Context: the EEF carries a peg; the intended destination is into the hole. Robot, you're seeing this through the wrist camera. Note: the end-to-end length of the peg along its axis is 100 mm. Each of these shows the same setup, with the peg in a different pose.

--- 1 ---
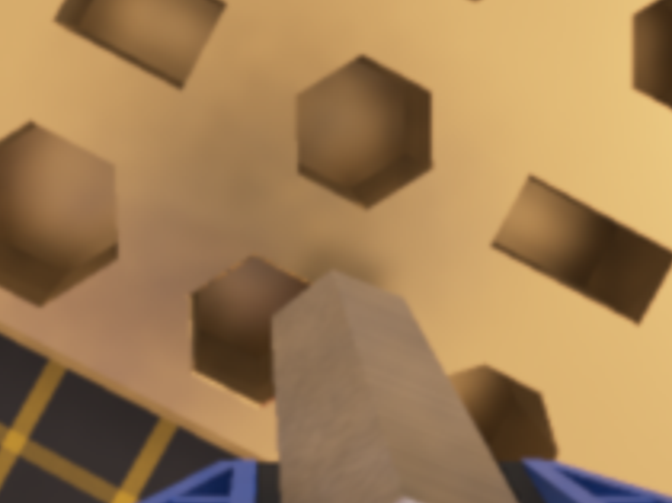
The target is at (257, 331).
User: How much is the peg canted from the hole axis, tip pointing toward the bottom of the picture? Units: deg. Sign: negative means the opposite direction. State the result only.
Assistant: -1
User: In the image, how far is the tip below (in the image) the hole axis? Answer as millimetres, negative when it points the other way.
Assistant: 0
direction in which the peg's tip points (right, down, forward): [0.00, -0.12, 0.99]

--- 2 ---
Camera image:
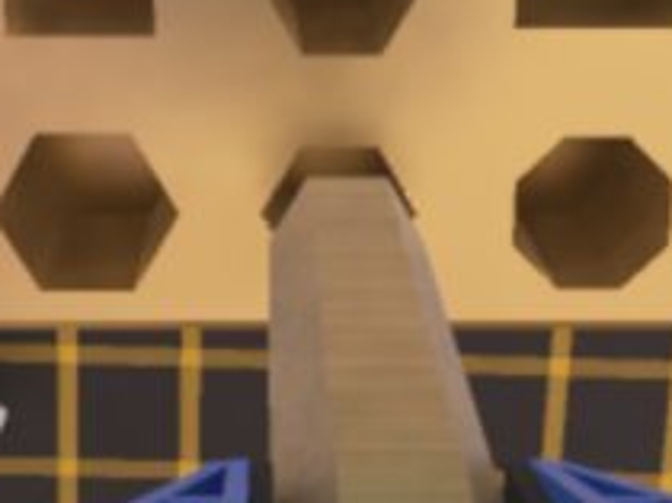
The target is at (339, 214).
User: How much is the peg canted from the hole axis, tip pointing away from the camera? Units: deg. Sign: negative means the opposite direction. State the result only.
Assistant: 0
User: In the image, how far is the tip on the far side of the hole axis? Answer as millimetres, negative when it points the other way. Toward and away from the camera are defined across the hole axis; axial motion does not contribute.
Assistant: 0
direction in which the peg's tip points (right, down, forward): [0.00, -0.29, 0.96]

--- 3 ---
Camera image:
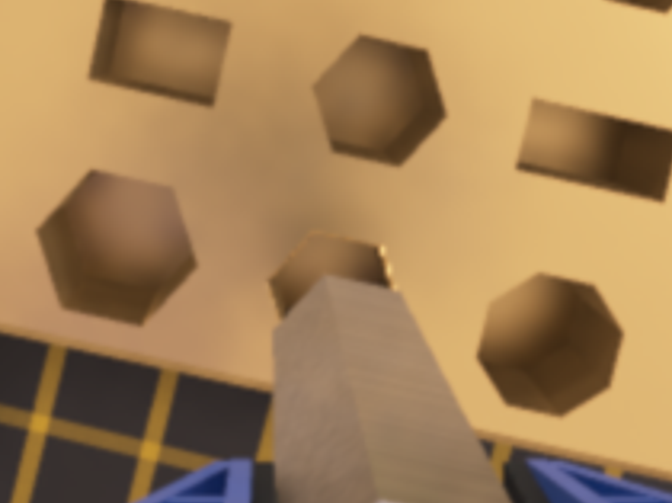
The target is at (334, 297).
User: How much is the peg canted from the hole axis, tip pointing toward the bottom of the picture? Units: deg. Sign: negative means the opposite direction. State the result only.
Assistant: 0
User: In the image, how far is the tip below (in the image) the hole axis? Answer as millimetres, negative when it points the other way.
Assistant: 0
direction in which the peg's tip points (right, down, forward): [0.01, -0.12, 0.99]

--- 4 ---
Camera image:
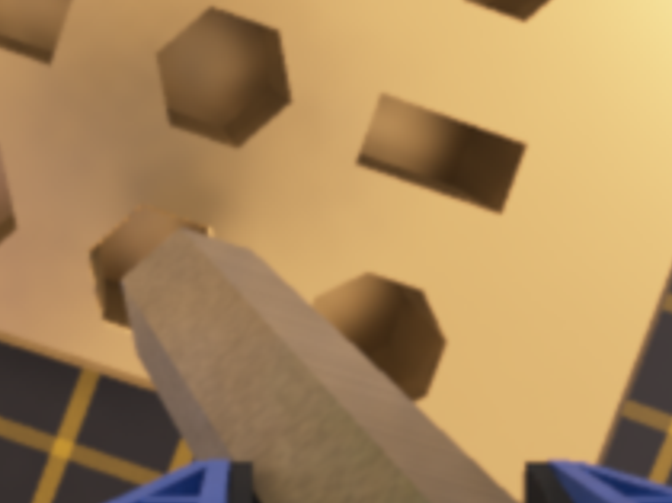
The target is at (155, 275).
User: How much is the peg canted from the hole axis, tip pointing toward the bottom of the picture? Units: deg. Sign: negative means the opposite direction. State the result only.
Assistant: -3
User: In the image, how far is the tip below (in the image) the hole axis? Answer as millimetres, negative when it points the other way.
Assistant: -2
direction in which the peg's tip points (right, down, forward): [-0.21, -0.20, 0.96]

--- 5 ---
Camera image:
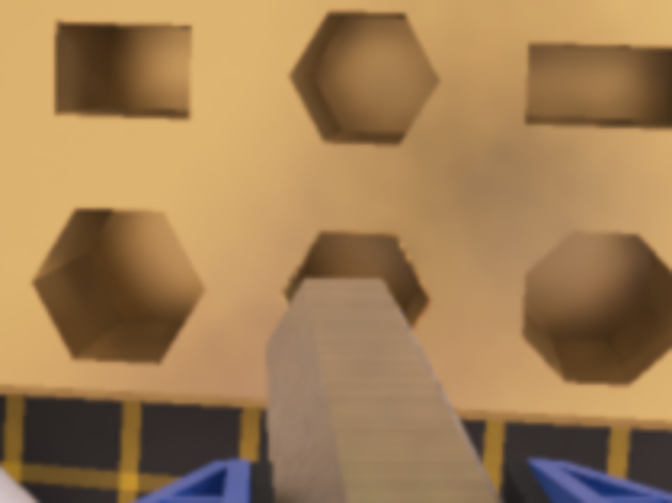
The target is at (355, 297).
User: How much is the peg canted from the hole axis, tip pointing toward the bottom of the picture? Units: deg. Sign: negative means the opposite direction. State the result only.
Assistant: -1
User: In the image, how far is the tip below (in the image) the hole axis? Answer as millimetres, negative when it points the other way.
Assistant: 3
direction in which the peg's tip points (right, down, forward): [0.00, -0.12, 0.99]

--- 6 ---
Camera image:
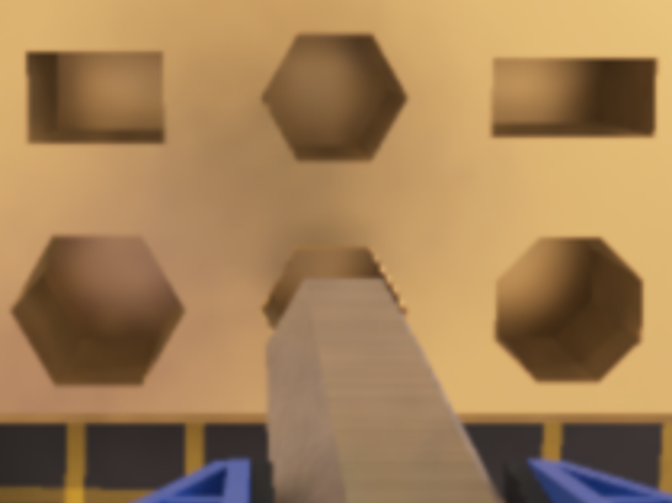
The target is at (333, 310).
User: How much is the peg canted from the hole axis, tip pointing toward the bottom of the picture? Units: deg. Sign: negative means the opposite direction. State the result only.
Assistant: 0
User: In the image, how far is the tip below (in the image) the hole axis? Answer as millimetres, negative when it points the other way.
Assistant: 0
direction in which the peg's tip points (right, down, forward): [0.00, -0.12, 0.99]

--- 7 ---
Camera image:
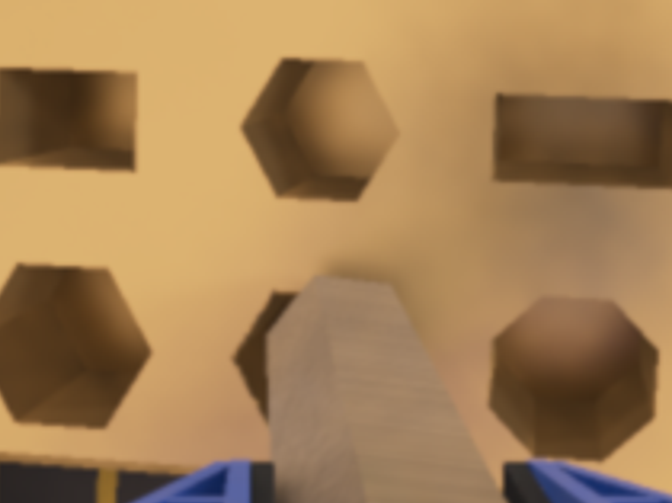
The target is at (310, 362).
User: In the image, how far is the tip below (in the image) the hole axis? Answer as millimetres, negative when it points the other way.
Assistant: -3
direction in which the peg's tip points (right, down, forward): [0.00, -0.12, 0.99]

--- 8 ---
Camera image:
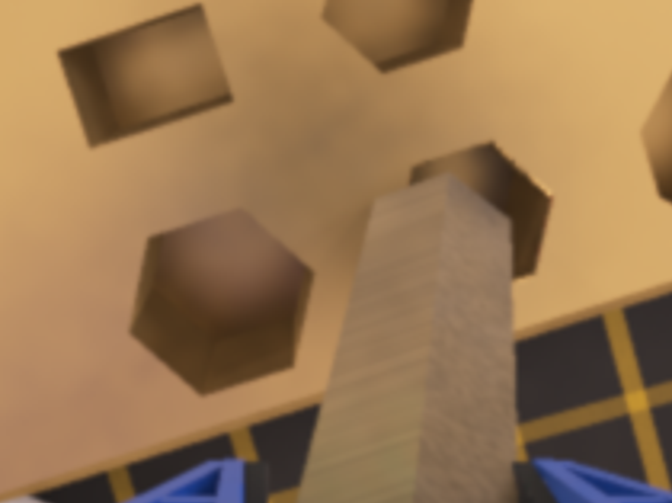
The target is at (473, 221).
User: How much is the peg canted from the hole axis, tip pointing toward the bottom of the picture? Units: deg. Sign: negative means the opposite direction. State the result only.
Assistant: -9
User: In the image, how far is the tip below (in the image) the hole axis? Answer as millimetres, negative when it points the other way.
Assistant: 2
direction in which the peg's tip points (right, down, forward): [0.13, -0.29, 0.95]
